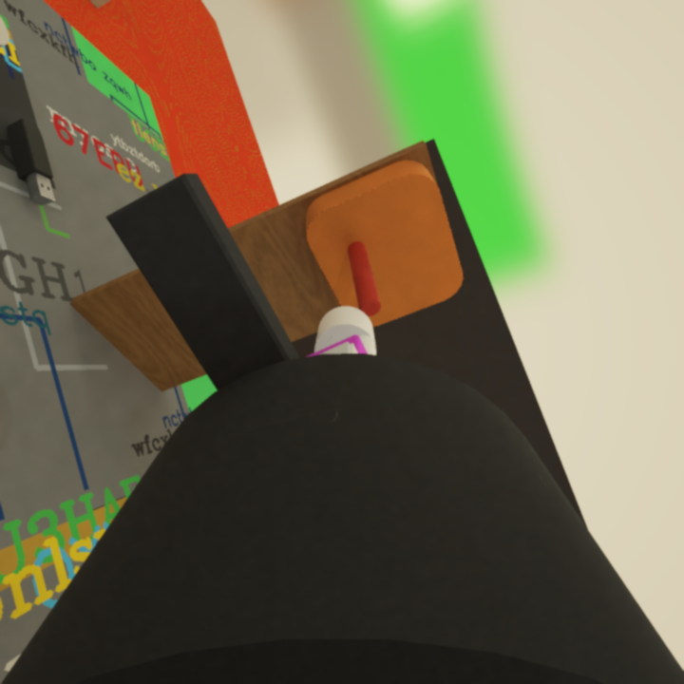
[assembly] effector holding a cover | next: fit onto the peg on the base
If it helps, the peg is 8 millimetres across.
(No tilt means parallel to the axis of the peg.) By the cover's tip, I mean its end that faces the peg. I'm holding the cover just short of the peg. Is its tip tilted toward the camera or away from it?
Away from the camera.
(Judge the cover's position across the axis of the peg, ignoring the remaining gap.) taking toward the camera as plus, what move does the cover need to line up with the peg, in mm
+5.5 mm
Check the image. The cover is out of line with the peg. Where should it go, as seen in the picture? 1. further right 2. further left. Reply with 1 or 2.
1
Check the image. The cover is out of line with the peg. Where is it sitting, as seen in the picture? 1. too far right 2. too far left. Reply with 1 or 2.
2
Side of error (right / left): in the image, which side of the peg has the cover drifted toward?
Left
